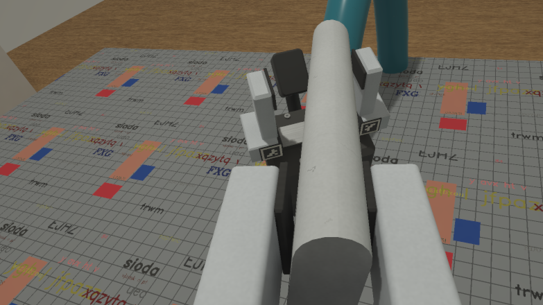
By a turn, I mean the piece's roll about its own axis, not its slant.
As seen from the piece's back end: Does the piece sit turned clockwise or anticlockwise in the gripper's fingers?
Clockwise
